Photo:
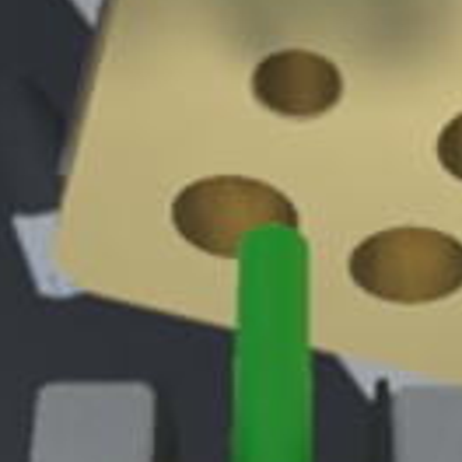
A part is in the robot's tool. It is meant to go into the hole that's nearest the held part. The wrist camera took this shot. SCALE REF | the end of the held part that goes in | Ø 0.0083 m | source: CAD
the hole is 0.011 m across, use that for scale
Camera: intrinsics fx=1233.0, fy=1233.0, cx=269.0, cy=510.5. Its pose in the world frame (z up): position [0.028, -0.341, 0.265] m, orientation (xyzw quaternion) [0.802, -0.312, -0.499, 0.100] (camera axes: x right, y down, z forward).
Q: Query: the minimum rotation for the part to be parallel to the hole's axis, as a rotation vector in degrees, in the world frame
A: [-3, -2, -2]

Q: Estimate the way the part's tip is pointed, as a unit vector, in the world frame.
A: [-0.04, 0.76, -0.65]

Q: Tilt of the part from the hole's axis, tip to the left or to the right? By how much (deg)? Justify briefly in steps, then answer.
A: Tip at (273, 243)
20 mm back along its center line: (272, 387)
If it were straight, that would be at (260, 389)
The difference has a component of 12.4 px to the right
At about 9.14 px/mm, that's 12.4 / 9.14 = 1.4 mm
Its tail end leans asin(1.4 / 20) = 4° that way, so its tip points to the left
Final answer: 4 degrees left

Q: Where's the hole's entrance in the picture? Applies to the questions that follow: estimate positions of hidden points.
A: (297, 86)

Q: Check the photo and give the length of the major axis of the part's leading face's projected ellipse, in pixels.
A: 57

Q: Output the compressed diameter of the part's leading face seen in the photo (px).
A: 38

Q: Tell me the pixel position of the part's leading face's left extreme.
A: (244, 242)

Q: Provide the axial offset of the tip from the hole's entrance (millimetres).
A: 24.5

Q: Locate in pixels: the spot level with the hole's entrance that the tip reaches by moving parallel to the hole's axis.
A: (288, 87)

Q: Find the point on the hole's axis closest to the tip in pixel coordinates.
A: (283, 243)
